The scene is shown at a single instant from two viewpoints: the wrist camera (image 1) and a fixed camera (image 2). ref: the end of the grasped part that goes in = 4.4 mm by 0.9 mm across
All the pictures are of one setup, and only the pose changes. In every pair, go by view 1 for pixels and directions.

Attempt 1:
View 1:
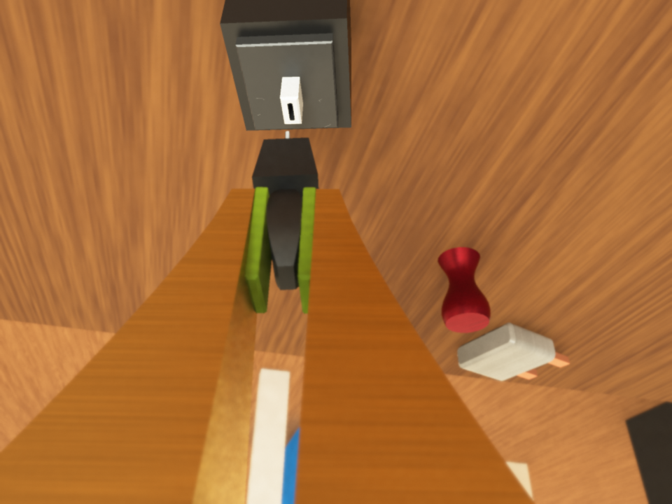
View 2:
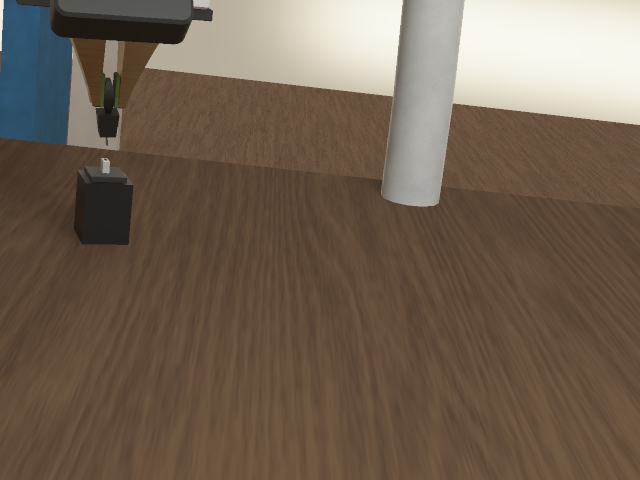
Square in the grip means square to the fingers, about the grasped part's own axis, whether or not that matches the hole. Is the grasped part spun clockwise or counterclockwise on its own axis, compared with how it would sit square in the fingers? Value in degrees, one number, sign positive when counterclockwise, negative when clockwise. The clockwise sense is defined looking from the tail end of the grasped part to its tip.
0
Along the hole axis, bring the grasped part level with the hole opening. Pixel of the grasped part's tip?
(290, 112)

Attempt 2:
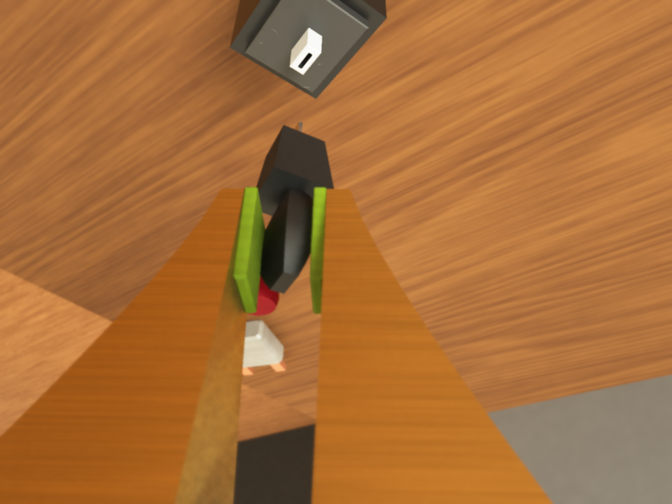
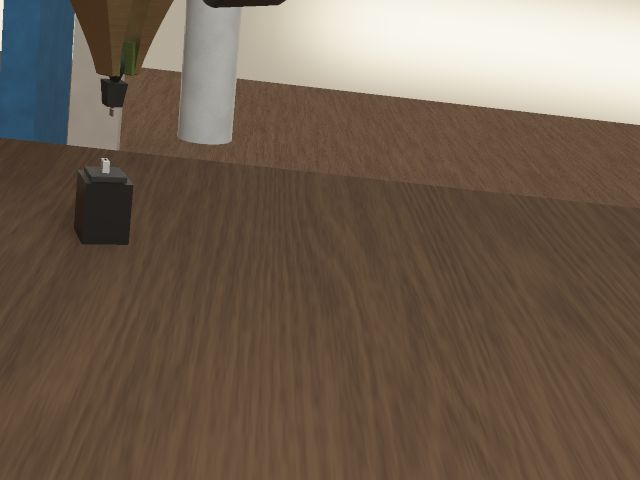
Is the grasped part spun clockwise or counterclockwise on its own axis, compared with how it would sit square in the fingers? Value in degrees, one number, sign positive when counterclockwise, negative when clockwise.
-28
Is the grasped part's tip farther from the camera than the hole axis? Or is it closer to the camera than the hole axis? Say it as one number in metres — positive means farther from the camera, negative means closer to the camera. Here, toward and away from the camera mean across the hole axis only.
-0.0012
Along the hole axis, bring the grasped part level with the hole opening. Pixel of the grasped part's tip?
(302, 55)

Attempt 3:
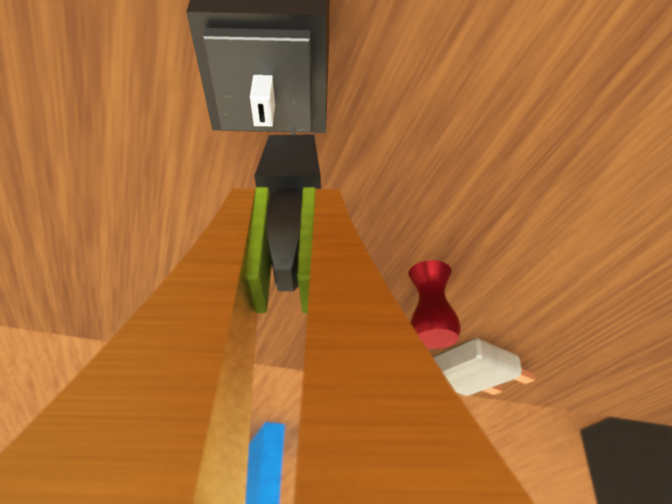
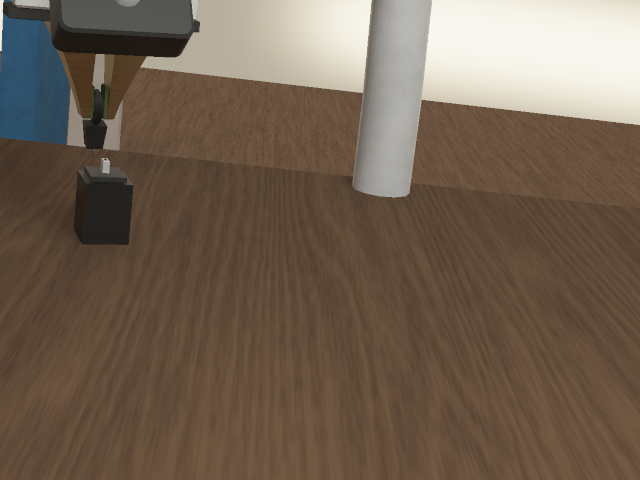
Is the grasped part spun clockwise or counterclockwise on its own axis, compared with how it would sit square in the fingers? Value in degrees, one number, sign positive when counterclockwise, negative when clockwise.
0
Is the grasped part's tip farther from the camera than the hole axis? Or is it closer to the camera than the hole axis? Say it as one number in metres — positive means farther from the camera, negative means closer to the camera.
0.0041
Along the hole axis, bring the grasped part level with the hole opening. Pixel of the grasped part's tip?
(294, 133)

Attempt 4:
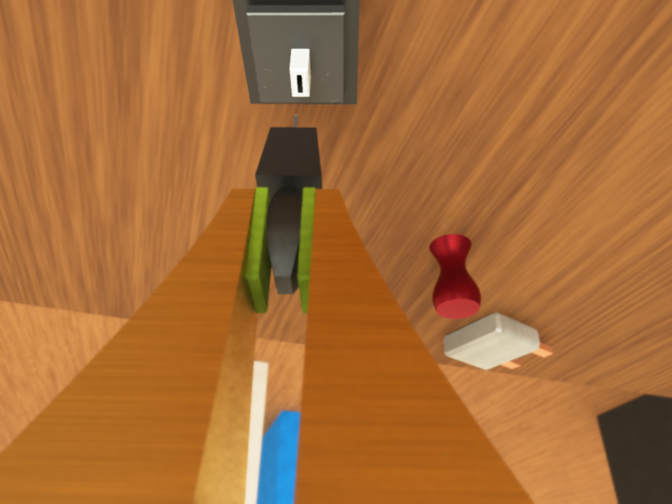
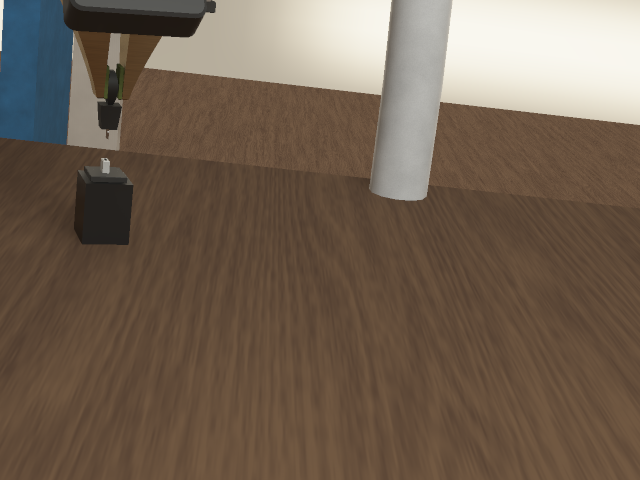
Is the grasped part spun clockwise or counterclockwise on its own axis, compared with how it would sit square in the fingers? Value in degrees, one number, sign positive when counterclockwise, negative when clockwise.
0
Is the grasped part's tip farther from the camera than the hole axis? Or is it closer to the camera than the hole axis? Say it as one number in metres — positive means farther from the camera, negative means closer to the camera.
0.0000
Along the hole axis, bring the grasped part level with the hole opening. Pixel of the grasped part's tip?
(299, 84)
